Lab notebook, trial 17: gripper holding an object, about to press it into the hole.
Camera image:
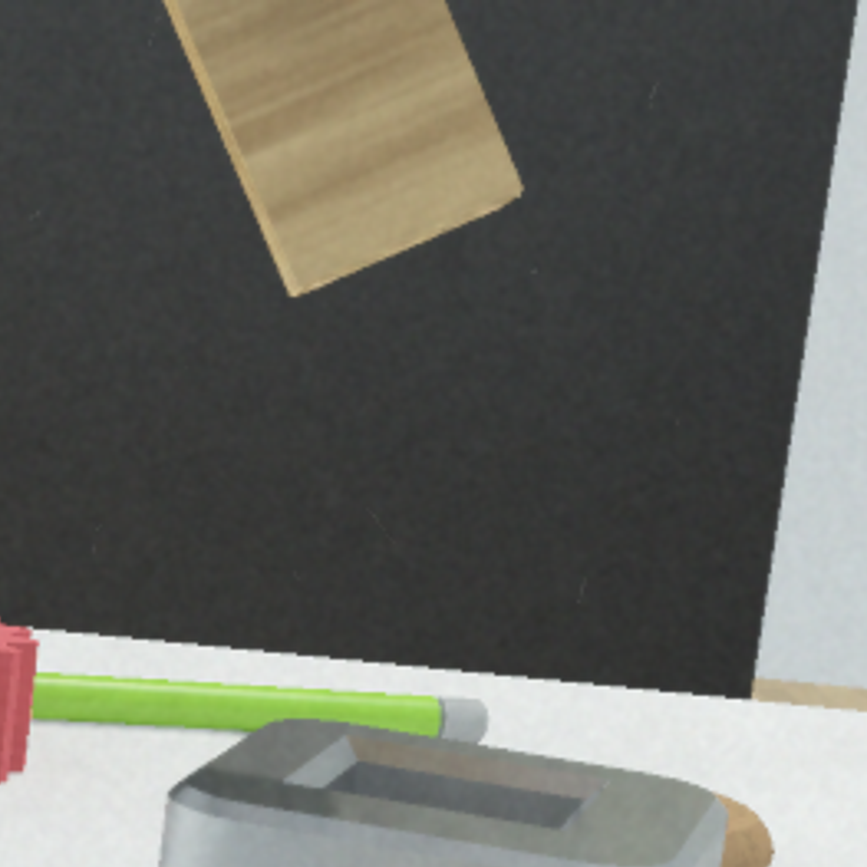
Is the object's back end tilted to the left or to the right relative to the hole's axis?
Left
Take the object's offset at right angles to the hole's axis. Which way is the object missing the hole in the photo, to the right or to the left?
It's missing it to the left.
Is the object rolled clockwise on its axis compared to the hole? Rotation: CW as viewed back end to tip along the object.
No
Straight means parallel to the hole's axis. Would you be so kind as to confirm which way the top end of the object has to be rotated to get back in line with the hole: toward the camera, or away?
Toward
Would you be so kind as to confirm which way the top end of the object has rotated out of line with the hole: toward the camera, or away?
Away
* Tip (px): [404, 247]
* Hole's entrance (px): [451, 780]
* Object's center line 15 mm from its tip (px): [341, 99]
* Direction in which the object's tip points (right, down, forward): [0.40, 0.91, 0.10]
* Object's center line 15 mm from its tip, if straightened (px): [425, 86]
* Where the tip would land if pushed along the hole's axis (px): [337, 761]
